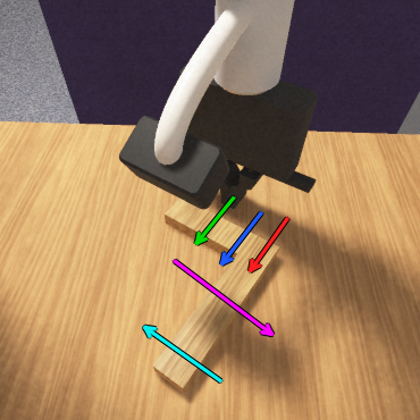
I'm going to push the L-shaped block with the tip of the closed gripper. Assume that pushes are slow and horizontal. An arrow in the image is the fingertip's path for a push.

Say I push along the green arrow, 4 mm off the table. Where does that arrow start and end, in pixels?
From (233, 198) to (196, 243)

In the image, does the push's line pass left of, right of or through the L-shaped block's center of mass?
Left of it

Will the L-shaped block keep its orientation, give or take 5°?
No.
